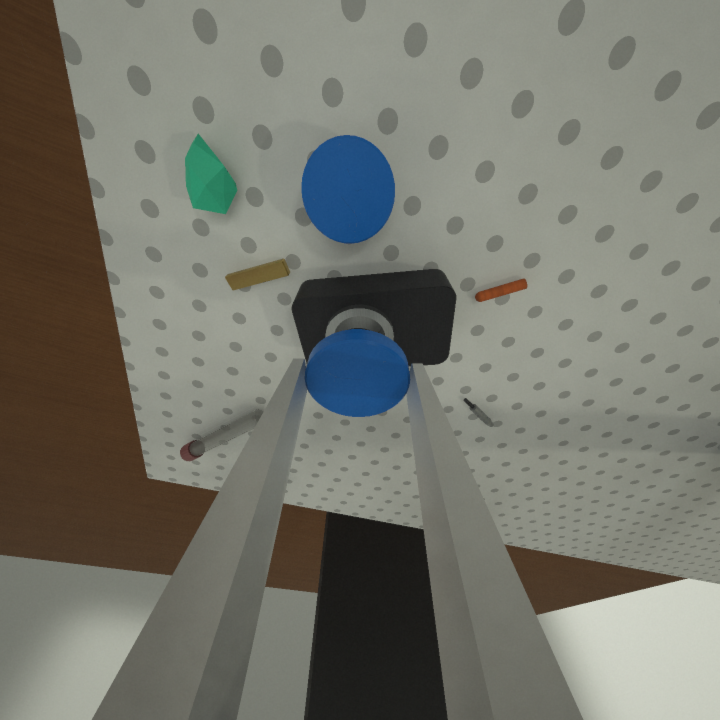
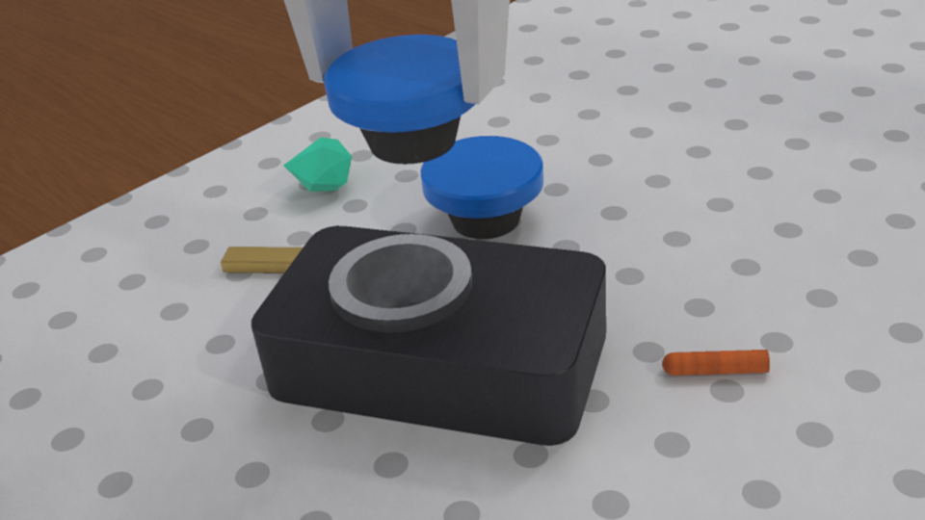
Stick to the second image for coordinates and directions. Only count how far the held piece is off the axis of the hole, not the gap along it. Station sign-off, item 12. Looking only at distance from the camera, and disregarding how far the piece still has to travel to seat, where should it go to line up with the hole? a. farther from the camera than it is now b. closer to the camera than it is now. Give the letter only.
b
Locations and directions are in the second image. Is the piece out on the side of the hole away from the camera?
Yes
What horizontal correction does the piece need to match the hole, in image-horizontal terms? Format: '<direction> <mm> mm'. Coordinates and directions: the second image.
left 9 mm
